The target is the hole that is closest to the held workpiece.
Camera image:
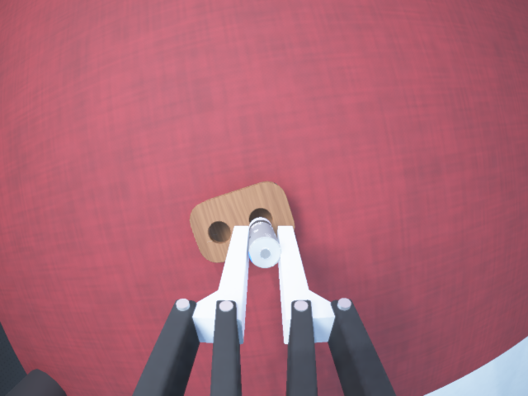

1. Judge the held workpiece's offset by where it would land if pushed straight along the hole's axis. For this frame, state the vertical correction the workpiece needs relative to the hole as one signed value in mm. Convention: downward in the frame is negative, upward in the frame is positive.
+2 mm

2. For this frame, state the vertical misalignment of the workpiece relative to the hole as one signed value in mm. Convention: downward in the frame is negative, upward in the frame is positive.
-2 mm

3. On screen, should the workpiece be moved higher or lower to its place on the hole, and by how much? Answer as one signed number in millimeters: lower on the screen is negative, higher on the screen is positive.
+2 mm

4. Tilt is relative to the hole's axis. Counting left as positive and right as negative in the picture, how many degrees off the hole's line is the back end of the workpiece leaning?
-3.0°

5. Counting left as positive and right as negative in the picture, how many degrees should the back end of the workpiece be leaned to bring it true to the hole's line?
3.0°

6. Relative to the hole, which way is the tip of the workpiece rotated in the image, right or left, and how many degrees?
Left, 3.0 degrees
